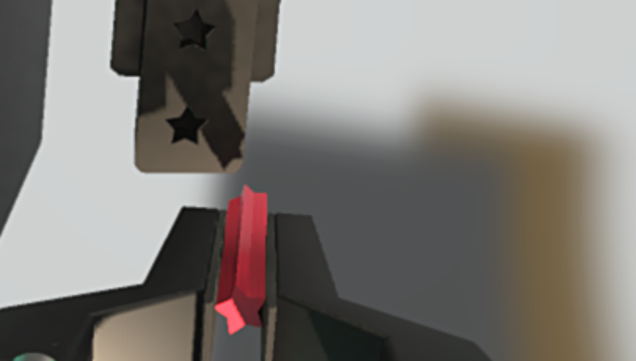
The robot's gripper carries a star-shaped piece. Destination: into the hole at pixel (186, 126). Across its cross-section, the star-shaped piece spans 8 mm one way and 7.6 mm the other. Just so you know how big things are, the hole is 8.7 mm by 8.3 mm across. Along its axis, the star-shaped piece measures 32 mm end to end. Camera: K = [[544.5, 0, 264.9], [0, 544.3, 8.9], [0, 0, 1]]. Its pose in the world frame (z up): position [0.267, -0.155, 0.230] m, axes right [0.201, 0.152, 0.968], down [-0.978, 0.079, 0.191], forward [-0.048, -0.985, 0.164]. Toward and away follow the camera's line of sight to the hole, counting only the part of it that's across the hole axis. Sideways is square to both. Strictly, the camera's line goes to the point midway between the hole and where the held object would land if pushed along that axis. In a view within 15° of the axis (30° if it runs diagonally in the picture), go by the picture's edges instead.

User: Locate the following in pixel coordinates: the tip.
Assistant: [249, 203]
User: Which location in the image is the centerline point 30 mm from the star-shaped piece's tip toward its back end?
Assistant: [242, 299]
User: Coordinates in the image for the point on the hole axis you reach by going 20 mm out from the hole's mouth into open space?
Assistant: [197, 161]
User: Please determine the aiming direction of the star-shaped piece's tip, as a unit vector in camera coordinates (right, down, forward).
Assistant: [0.00, -0.13, 0.99]
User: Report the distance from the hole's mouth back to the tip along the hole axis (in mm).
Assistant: 7.4 mm
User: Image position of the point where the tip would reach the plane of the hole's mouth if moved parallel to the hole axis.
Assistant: [242, 188]
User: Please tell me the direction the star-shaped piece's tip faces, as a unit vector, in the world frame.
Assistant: [0.08, -0.99, 0.14]
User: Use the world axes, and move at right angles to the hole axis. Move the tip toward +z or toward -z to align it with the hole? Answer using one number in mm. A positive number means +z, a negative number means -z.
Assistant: -14.7
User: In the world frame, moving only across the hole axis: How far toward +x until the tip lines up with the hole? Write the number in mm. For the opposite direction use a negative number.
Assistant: 11.9
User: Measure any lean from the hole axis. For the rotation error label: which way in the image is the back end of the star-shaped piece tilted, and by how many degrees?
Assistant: Left, 14°
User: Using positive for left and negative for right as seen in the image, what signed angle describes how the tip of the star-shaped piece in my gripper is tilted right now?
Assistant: -14°
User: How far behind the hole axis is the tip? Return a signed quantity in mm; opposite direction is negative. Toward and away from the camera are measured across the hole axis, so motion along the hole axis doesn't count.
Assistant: 17.9
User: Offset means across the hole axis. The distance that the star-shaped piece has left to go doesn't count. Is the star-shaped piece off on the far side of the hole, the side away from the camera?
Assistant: Yes
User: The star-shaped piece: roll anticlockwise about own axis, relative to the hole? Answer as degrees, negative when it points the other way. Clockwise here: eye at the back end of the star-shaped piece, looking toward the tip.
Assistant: 18
